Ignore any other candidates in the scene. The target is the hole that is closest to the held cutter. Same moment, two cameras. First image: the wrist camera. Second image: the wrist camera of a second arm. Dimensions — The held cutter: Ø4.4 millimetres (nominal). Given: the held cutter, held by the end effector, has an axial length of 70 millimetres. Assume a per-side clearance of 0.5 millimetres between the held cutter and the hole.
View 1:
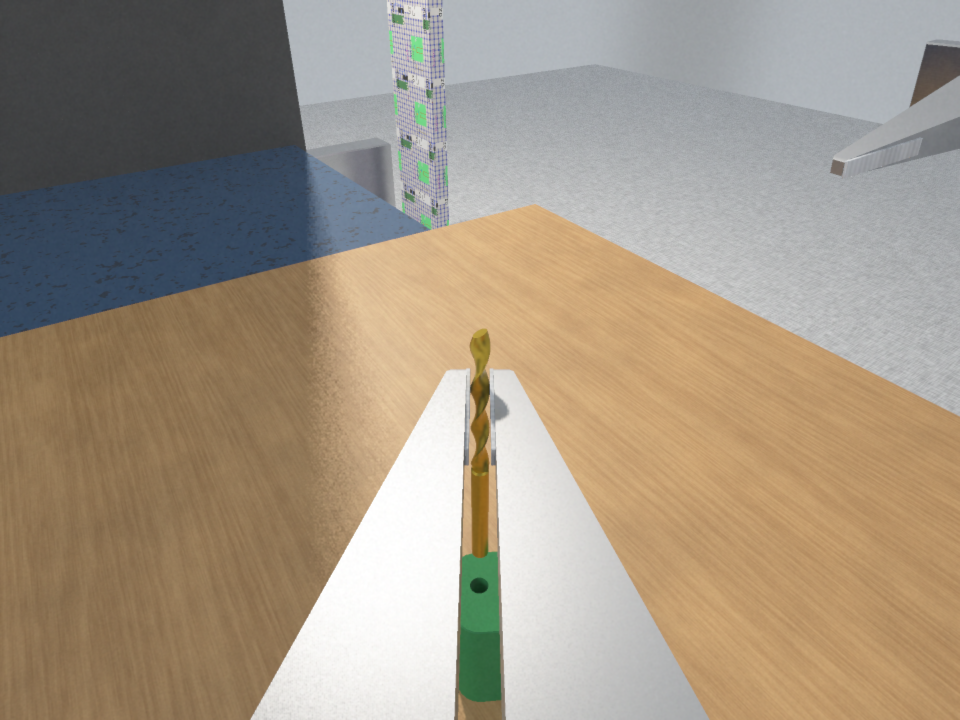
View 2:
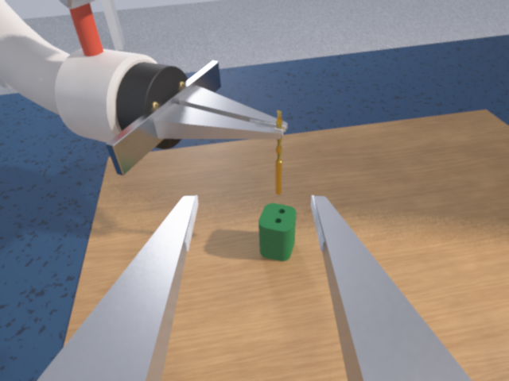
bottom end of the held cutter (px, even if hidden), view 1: (480, 552)
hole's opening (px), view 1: (479, 585)
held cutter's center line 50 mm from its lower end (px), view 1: (480, 407)
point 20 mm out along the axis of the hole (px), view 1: (479, 540)
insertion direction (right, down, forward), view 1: [0.00, 0.82, 0.57]
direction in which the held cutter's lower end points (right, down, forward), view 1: [0.00, 0.82, 0.57]
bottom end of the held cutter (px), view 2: (278, 193)
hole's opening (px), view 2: (281, 211)
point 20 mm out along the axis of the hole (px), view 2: (282, 192)
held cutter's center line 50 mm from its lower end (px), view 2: (279, 137)
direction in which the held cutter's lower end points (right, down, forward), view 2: [0.04, 0.75, 0.66]
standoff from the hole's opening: 18.5 mm
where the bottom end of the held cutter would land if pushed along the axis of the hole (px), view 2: (278, 210)
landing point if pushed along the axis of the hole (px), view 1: (480, 593)

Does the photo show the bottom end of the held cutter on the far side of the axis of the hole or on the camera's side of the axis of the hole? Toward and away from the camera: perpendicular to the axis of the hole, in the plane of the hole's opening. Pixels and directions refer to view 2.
far side

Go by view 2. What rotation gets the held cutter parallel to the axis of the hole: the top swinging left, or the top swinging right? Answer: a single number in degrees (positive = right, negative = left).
0
